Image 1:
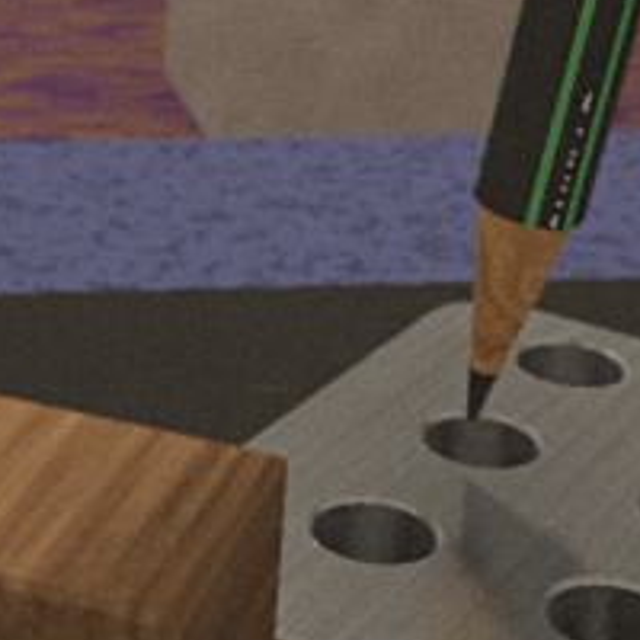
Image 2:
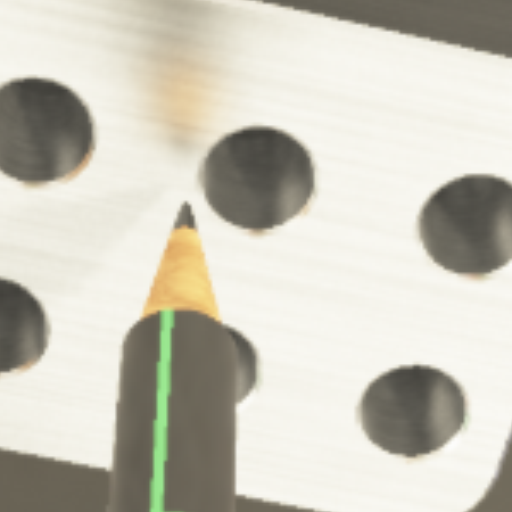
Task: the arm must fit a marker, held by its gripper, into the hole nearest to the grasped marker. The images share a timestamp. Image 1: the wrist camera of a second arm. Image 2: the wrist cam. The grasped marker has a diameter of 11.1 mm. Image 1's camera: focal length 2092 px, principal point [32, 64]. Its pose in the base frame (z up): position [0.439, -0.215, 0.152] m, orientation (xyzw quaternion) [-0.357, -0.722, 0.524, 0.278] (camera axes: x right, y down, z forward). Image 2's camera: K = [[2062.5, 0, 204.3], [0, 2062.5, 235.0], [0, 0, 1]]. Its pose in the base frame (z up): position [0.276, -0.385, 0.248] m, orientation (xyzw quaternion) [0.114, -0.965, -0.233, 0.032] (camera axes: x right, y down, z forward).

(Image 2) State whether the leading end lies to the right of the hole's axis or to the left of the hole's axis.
left

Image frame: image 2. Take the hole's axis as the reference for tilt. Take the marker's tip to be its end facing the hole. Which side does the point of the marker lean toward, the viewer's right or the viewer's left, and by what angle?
The viewer's right, 2°

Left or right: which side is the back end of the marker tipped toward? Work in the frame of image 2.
Left

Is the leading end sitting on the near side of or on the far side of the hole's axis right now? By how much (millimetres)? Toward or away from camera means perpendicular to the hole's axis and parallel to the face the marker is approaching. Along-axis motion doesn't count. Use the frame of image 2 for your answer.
near side, 0.3 mm

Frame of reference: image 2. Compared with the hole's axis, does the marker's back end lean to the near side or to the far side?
far side

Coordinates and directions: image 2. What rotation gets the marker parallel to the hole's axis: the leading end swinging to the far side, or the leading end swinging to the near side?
far side
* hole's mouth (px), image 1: [480, 438]
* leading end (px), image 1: [471, 418]
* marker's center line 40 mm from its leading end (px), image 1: [567, 60]
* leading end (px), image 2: [185, 206]
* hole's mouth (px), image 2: [257, 181]
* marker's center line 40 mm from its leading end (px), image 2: [174, 462]
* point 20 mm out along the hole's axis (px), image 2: [264, 269]
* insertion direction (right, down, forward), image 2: [-0.01, -0.46, 0.89]
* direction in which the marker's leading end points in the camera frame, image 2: [0.02, -0.58, 0.81]
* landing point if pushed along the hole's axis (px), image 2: [185, 181]
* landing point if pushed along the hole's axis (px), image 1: [466, 469]
